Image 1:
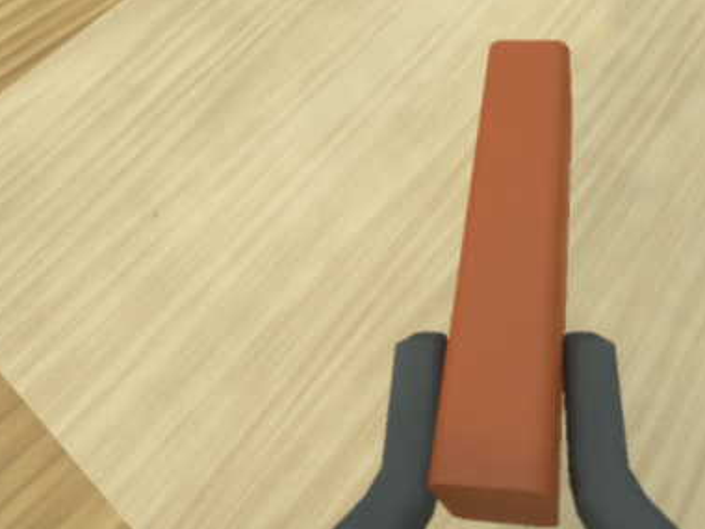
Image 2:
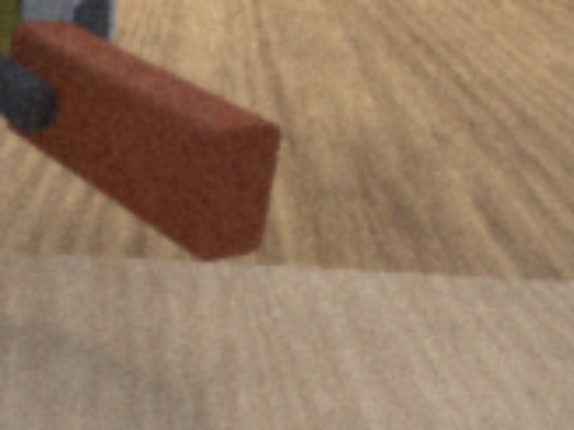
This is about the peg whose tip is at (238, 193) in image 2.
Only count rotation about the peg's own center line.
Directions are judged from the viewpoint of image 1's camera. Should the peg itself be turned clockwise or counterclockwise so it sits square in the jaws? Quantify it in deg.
Clockwise, 5.5°
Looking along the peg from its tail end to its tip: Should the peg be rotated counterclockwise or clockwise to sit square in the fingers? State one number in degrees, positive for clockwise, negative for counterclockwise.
5.5
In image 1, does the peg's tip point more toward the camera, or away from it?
Away
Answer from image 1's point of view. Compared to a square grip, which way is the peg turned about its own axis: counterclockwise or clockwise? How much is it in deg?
Counterclockwise, 5.5°
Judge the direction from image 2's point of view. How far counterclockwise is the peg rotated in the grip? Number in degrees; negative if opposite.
-5.5
